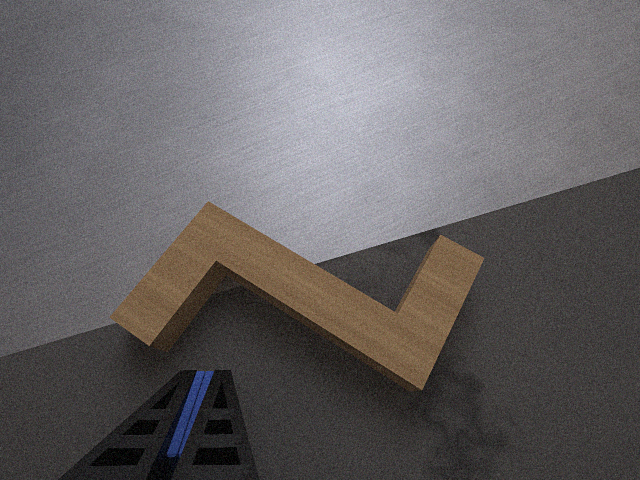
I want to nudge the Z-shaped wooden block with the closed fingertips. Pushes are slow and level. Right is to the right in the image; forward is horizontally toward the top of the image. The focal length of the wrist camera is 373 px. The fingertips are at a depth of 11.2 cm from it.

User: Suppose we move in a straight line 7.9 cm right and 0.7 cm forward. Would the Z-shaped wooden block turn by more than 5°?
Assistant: Yes.
